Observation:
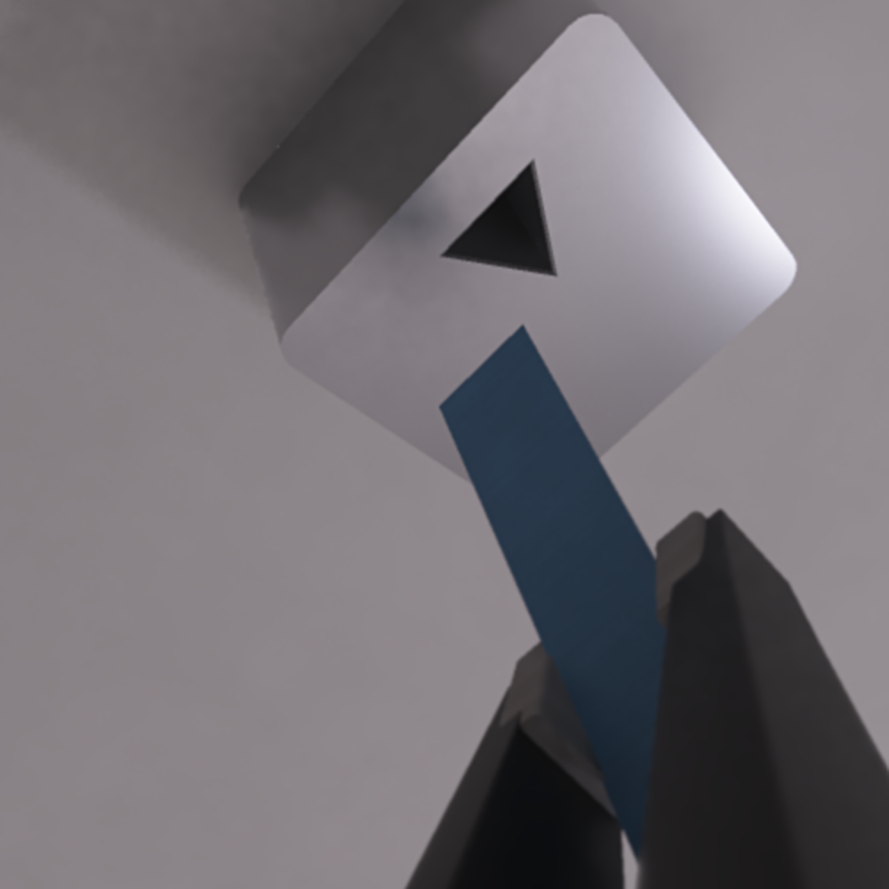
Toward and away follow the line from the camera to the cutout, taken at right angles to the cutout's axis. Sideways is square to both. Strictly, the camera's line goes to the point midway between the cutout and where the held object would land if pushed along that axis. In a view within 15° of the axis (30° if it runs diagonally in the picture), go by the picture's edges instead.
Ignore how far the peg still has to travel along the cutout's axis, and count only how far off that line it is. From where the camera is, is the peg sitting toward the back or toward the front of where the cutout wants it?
back
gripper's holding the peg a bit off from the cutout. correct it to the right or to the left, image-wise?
to the right
